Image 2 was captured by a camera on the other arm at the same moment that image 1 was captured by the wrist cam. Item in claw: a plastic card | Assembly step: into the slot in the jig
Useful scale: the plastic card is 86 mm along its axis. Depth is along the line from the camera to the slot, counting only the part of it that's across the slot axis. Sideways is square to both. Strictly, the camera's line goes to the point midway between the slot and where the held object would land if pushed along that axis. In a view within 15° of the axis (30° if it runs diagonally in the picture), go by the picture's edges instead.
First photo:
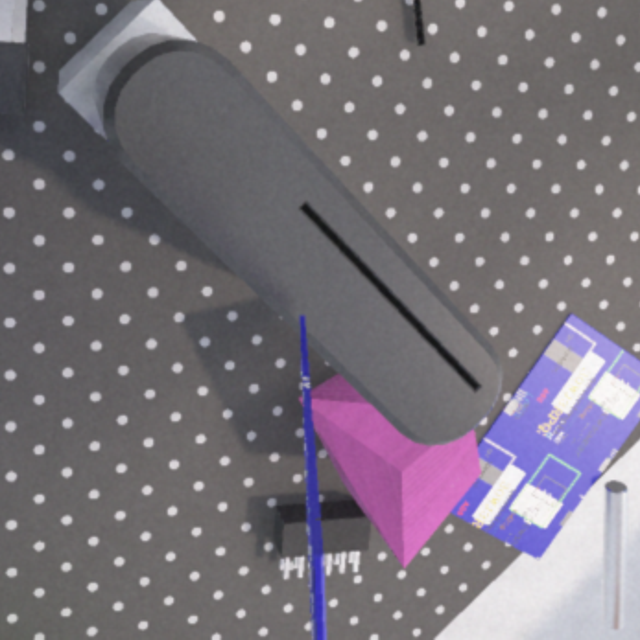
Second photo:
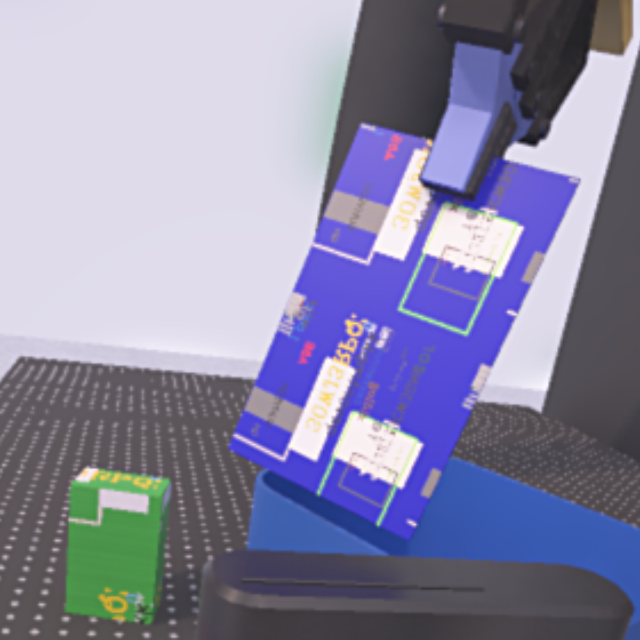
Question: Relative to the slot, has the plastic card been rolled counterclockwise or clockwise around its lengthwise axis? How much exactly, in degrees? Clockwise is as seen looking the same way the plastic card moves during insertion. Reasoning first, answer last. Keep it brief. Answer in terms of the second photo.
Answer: Across its tip, its midline runs from [232, 451] to [404, 538]
Matched to the slot, that would run from [219, 457] to [400, 524]
So it's rolled about 41° clockwise
Answer: Clockwise, 41°
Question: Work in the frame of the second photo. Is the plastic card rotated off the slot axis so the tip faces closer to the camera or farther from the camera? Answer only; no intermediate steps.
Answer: Closer
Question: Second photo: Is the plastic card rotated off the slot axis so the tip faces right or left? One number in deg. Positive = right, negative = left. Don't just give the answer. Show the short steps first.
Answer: Tip at [313, 492]
50 mm back along its center line: [397, 301]
If it were straight, that would be at [347, 285]
The difference has a component of 51.9 px right
At about 4.35 px/mm, that's 51.9 / 4.35 = 11.9 mm
Its tail end leans asin(11.9 / 50) = 14° that way, so its tip points left
Answer: -14
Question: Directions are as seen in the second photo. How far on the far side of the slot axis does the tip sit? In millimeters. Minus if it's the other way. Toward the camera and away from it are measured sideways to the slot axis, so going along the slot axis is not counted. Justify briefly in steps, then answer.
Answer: The second photo: tip at [313, 492], slot at [366, 584]
The first photo: tip at [307, 461], slot at [395, 302]
Let g be the gap along the axis, d the offset away from the second photo's camera, and s the offset to the right in the second photo
s ≈ -15.9 mm
In the second photo it looks 19.7 mm out along the axis: 0.9 g + 0.43 d + 0.02 s = 19.7
In the first photo it looks 32.4 mm across the axis (down is positive): 0.91 d - 0.4 s = 32.4
Solving: g = 8.6 mm, d = 28.6 mm
Answer: 28.6
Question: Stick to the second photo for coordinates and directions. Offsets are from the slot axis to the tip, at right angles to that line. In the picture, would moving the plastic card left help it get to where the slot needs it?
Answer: No
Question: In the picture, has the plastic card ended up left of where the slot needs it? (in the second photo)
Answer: Yes
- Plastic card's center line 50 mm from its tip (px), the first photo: [315, 620]
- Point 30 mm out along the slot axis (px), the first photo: [468, 365]
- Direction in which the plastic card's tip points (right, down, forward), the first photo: [0.03, -0.07, 1.00]
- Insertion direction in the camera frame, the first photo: [-0.24, -0.21, 0.95]
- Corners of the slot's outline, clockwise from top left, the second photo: [246, 578], [477, 587], [480, 590], [247, 582]
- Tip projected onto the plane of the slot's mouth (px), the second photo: [308, 524]
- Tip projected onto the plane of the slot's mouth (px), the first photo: [294, 437]
